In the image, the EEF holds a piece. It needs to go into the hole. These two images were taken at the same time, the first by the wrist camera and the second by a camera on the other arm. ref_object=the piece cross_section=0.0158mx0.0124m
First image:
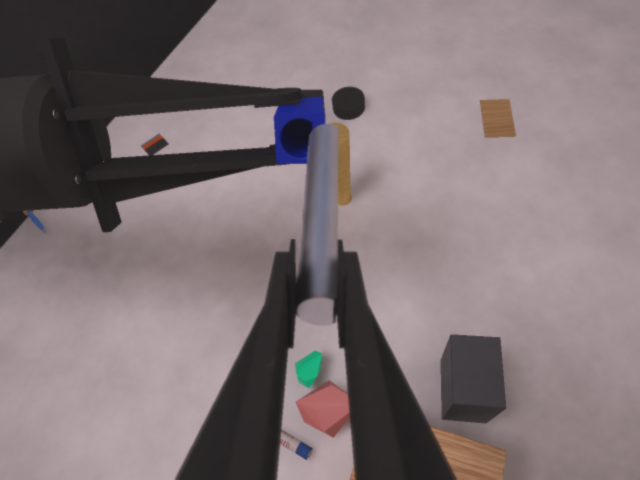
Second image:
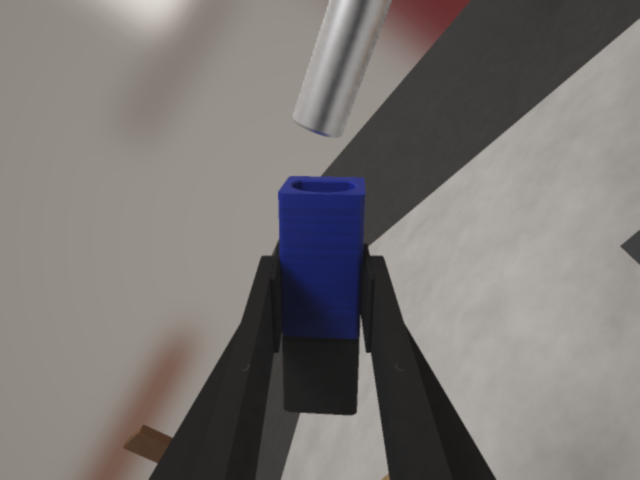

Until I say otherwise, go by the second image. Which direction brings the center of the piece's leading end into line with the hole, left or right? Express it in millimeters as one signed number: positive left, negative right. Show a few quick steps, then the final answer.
Tip at (316, 129), hole at (324, 184)
Gap along the axis ≈ 14.1 mm
Pushed straight in, it lands at (316, 176)
Its miss has a component of 7.9 px left
Scale that way ≈ 3.36 px/mm
Offset = 7.9 / 3.36 = 2.4 mm
=> -2.4
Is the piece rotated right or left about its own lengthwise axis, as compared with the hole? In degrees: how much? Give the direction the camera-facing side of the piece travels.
left, 1 degree
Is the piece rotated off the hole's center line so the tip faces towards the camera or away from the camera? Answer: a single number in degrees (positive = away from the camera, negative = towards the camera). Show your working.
If it were straight, the piece would be seen about 84° from end-on
It's seen about 80° from end-on
Its rear end leans 84 - 80 = 4° towards the camera, so its tip points away from the camera
=> 4
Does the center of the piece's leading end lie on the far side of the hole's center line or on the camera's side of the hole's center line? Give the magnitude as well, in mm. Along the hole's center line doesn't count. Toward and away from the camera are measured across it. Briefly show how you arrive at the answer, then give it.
The second image: tip at (316, 129), hole at (324, 184)
The first image: tip at (327, 139), hole at (300, 139)
Let g be the gap along the axis, d the offset away from the second image's camera, and s the offset to the right in the second image
s ≈ -2.4 mm
In the second image it looks 16.5 mm out along the axis: 0.98 g + 0.21 d = 16.5
In the first image it looks 11.4 mm across the axis (right is positive): 0.97 d + 0.24 s = 11.4
Solving: g = 14.2 mm, d = 12.3 mm
=> far side, 12.3 mm
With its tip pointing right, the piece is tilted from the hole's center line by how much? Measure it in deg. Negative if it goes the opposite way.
-19
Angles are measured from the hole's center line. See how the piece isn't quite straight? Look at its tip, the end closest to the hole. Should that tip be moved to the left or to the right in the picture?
Right
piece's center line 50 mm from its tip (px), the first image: (324, 219)
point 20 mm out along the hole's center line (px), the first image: (298, 150)
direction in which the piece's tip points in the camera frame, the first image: [0.03, -0.72, 0.70]
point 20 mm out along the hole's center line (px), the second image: (324, 111)
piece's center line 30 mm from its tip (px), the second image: (352, 24)
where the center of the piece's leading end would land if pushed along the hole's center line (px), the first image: (326, 131)
